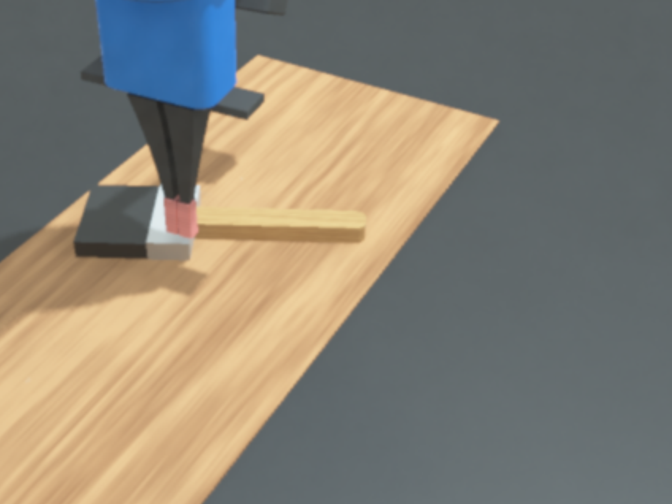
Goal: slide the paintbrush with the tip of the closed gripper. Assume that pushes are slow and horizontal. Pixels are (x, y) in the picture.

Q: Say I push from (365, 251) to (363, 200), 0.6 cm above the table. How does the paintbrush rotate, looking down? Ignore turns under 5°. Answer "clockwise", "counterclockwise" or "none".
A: counterclockwise
